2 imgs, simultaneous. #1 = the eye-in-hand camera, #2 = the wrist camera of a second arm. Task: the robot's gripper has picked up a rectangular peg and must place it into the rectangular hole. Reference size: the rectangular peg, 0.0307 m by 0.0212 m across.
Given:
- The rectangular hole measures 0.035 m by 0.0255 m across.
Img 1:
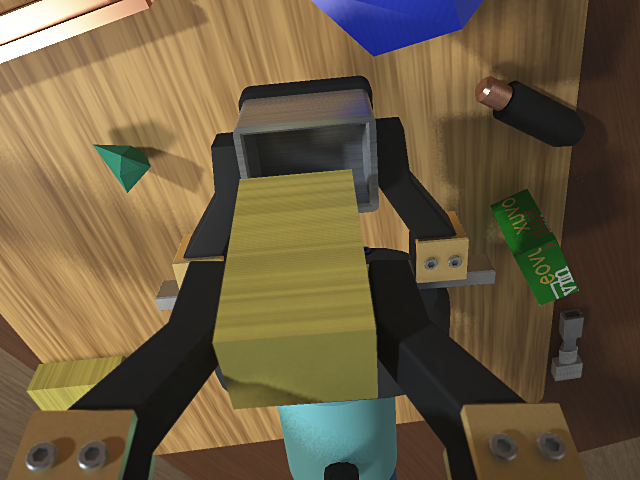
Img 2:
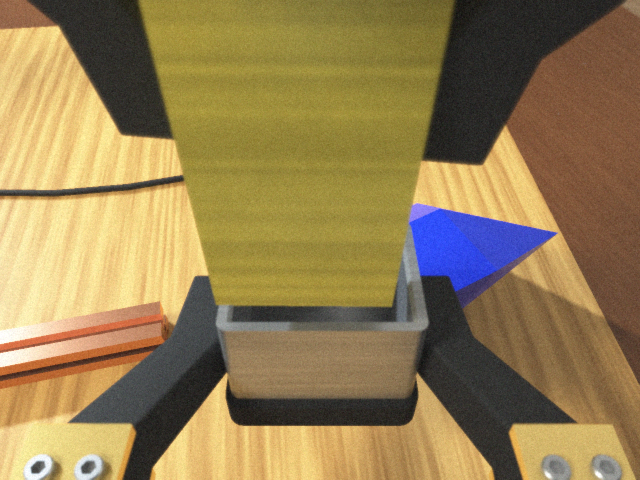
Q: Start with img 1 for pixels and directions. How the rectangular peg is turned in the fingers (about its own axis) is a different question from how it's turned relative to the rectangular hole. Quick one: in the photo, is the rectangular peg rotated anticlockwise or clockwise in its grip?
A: It's rotated anticlockwise in its grip.
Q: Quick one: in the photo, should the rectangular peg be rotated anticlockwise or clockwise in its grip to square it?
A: It should be rotated clockwise in its grip.
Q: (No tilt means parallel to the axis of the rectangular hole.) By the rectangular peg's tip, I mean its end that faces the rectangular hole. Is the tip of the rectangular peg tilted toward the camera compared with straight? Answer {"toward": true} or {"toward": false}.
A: {"toward": true}
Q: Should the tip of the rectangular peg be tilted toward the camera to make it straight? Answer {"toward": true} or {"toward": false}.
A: {"toward": false}
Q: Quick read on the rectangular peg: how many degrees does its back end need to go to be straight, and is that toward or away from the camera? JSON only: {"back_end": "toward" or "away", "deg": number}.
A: {"back_end": "toward", "deg": 6}
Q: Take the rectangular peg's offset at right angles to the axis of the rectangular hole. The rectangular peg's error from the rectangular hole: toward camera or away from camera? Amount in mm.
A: Away from camera, 6 mm.
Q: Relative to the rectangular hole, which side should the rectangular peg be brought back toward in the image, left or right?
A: Right
